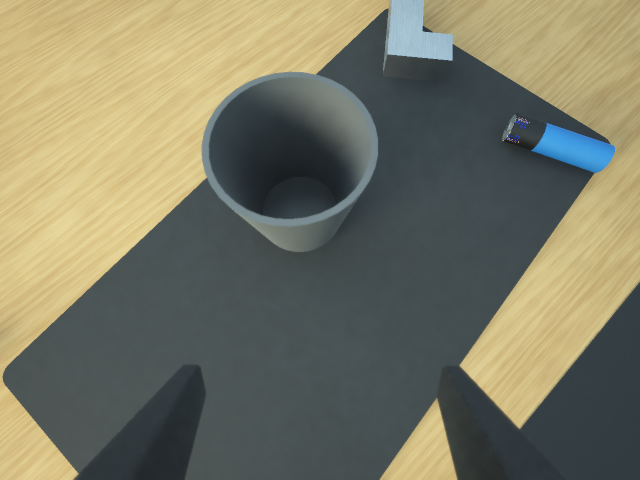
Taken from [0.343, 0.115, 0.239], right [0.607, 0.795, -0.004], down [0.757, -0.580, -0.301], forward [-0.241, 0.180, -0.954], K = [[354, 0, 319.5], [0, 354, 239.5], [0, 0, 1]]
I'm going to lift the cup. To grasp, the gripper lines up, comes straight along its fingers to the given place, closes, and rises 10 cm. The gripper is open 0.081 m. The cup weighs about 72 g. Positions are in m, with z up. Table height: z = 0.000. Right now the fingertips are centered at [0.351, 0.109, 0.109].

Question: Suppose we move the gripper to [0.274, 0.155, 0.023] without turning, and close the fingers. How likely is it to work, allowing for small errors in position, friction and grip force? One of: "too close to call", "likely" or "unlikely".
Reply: likely
